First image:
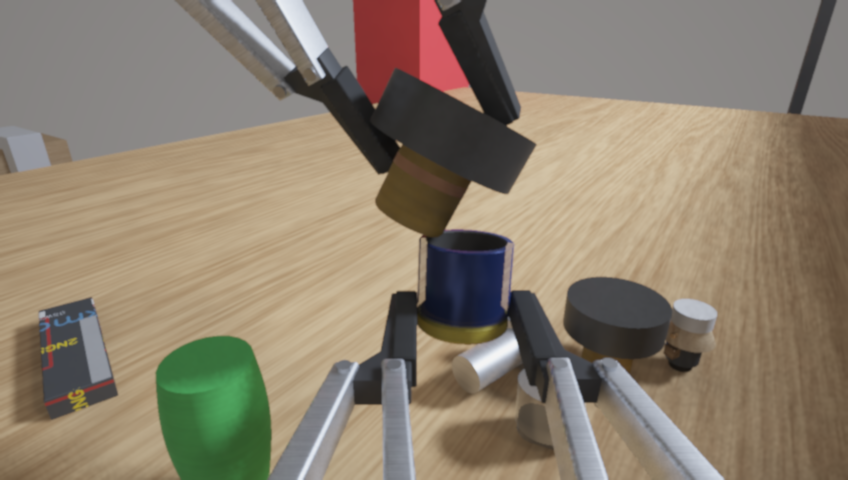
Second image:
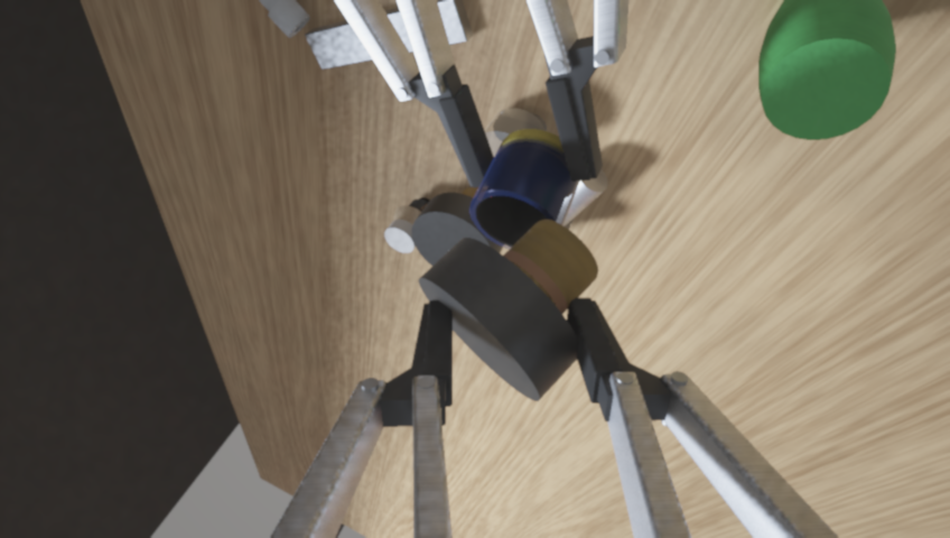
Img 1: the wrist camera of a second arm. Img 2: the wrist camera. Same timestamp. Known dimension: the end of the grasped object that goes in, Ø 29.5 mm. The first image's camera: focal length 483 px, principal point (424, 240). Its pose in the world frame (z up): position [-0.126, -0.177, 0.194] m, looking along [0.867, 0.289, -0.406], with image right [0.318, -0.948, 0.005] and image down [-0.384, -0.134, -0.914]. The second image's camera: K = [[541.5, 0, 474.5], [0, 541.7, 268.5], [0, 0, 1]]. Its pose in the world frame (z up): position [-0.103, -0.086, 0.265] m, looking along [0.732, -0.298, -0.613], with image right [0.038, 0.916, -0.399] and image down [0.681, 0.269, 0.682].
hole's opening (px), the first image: (466, 240)
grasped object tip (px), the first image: (407, 218)
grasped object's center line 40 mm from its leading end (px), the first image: (457, 124)
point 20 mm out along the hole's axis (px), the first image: (469, 187)
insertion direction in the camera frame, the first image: [-0.03, 0.97, 0.25]
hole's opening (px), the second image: (513, 224)
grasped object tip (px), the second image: (568, 249)
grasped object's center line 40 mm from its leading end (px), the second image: (491, 325)
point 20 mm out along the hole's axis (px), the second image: (495, 265)
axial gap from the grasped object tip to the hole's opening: 6.2 mm
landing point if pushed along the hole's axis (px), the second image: (572, 236)
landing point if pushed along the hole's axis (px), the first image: (407, 234)
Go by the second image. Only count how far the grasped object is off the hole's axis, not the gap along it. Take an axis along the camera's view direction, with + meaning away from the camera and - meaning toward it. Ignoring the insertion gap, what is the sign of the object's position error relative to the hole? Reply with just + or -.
-
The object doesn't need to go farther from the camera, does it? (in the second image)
Yes, it does.
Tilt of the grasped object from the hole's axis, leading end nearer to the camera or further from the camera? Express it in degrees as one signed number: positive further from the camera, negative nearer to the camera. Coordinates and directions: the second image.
-12.8
